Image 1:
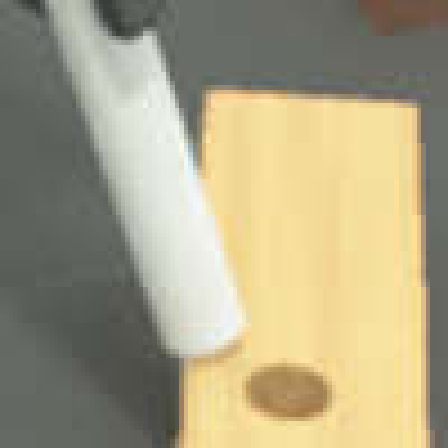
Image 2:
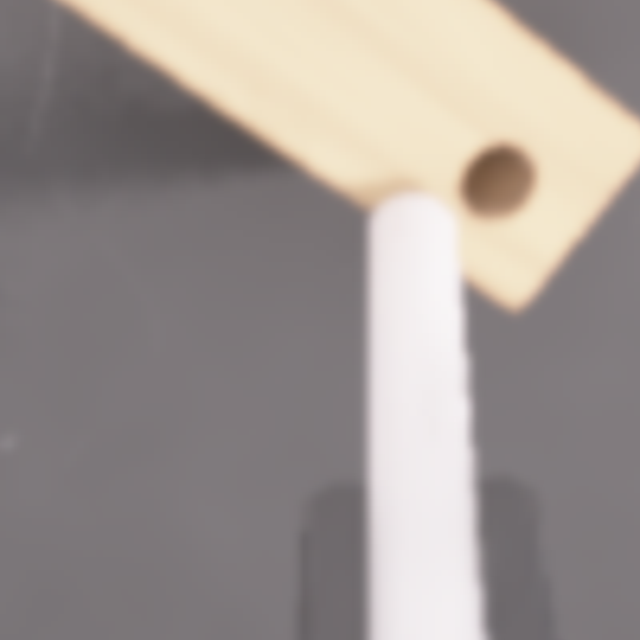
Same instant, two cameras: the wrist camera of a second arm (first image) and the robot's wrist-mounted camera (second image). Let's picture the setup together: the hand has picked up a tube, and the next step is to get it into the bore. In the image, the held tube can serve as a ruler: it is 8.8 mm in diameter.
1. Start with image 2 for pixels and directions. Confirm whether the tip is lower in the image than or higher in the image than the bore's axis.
Lower
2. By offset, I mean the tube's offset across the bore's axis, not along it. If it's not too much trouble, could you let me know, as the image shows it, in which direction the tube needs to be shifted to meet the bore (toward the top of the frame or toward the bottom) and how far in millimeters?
Toward the top of the frame, 3.1 mm
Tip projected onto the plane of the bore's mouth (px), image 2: (405, 221)
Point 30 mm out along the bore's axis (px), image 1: (320, 162)
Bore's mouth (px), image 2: (498, 182)
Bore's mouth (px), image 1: (288, 392)
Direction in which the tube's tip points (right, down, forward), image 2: [-0.03, -0.62, 0.79]
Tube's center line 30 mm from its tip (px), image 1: (124, 93)
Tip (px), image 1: (203, 330)
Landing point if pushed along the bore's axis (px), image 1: (201, 347)
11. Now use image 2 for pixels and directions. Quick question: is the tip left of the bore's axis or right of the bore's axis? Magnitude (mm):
Left, 10.7 mm
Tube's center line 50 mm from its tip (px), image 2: (424, 580)
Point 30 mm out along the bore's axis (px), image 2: (611, 295)
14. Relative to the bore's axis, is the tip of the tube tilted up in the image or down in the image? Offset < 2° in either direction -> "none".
Up
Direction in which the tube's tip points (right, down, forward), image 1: [0.35, 0.78, 0.52]
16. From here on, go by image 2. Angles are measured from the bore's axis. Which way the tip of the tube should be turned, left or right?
It should be turned to the left.
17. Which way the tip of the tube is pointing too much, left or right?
It points too much to the right.
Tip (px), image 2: (412, 229)
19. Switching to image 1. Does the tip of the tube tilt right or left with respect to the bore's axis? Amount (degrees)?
Right, 20.2°
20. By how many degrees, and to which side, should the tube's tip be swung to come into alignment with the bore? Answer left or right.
20.2 degrees, left
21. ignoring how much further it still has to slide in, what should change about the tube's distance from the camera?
make it closer
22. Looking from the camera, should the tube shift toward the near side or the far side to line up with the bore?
Near side
